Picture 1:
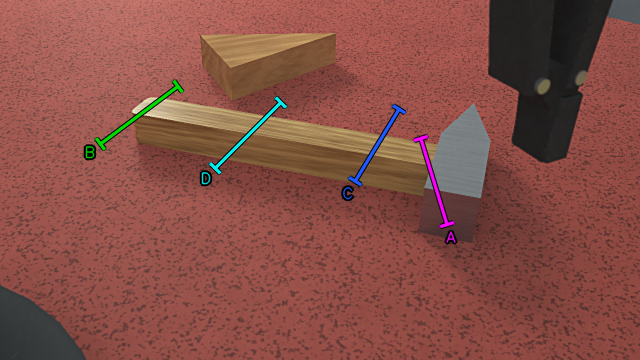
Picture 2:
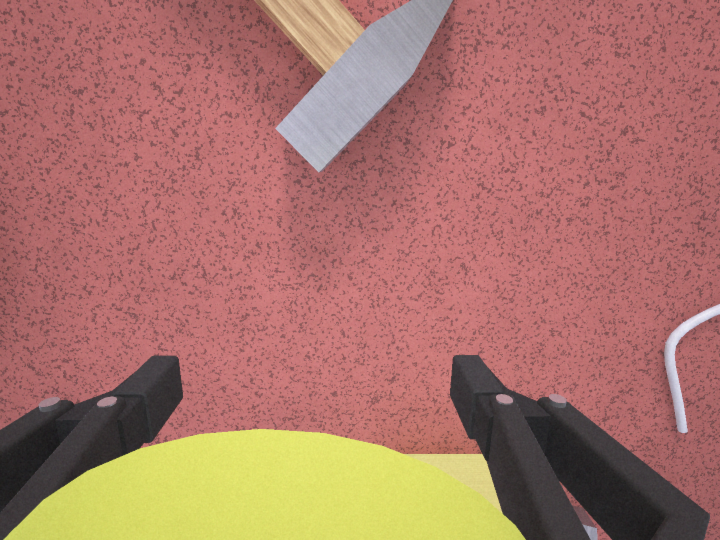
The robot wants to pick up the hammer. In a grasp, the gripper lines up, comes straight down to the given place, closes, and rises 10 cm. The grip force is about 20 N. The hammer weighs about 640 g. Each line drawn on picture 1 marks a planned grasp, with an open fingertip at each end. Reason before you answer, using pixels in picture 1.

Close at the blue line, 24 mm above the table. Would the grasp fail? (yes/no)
Open fingertips: [355, 181] and [399, 109]
Way in: clear.
Between the pads: nothing. They close 2 mm short of it.
Answer: yes
